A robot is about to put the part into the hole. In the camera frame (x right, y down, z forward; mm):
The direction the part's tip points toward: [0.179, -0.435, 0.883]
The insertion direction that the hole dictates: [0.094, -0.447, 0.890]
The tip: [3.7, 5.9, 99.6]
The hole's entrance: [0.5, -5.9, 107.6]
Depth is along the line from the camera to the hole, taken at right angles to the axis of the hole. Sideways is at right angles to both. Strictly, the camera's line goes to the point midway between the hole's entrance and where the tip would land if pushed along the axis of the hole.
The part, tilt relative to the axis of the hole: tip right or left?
Right
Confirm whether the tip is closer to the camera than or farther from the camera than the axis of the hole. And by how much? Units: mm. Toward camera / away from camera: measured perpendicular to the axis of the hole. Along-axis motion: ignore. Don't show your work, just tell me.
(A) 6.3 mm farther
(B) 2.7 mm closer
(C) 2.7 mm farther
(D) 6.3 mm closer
A
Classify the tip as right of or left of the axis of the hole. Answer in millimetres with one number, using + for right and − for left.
5.3
